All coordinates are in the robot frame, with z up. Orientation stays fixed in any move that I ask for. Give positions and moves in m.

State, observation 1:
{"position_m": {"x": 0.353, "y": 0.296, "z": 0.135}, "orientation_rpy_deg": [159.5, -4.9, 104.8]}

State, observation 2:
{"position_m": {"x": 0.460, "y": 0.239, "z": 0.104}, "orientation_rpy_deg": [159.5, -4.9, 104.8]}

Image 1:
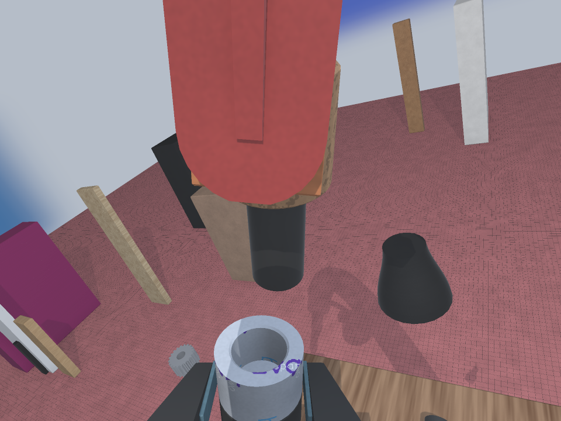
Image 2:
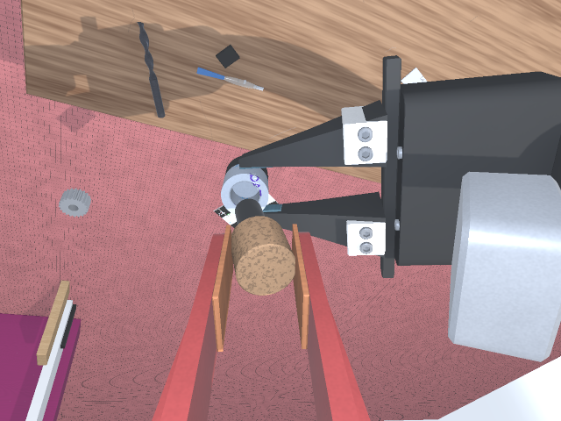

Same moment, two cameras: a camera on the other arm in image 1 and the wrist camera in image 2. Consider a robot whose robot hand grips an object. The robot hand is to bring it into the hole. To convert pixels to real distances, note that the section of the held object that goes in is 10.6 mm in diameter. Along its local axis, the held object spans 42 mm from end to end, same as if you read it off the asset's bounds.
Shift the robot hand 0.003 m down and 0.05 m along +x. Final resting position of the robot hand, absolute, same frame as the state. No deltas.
{"x": 0.510, "y": 0.239, "z": 0.101}

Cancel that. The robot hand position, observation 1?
{"x": 0.353, "y": 0.296, "z": 0.135}
